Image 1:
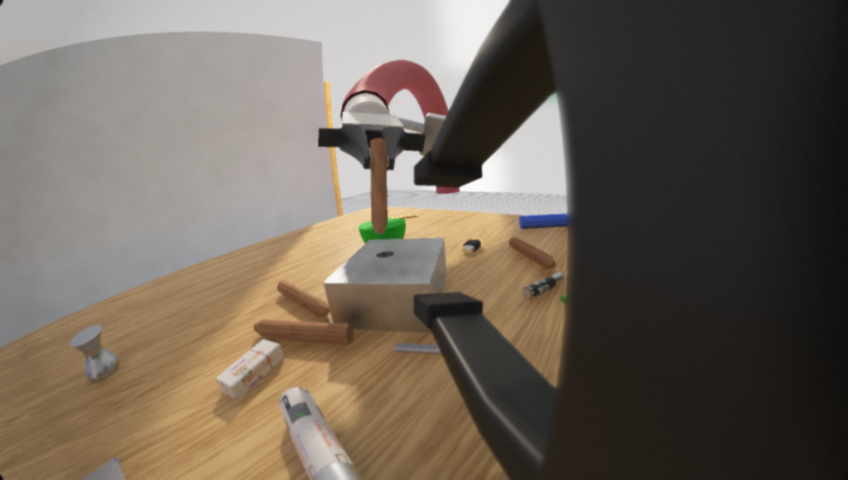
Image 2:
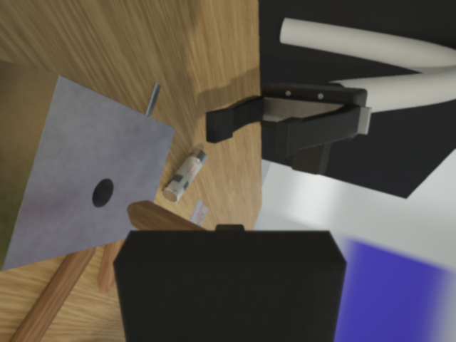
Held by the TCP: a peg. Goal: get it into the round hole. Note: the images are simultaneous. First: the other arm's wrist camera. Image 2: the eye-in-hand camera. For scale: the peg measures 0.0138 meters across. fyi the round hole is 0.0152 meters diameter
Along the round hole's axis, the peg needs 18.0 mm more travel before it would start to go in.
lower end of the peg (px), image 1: (379, 233)
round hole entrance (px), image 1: (385, 254)
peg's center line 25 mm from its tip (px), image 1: (379, 203)
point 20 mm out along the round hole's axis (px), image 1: (382, 231)
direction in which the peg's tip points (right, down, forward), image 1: [0.04, 1.00, -0.07]
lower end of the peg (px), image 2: (132, 208)
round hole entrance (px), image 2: (103, 193)
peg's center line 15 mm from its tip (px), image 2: (151, 219)
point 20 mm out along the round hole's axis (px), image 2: (137, 205)
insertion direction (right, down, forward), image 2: [-0.93, -0.27, 0.26]
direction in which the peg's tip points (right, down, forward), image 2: [-0.77, -0.25, 0.59]
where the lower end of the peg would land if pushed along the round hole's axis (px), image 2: (101, 197)
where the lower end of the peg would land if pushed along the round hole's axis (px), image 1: (382, 254)
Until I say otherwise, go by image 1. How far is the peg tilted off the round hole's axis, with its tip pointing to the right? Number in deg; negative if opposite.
-5
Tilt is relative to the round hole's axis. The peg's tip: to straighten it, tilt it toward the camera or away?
Away, by 20°.
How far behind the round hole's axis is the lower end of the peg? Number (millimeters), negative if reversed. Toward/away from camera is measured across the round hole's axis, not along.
0.8
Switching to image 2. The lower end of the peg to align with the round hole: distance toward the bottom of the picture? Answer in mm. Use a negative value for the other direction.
-2.2
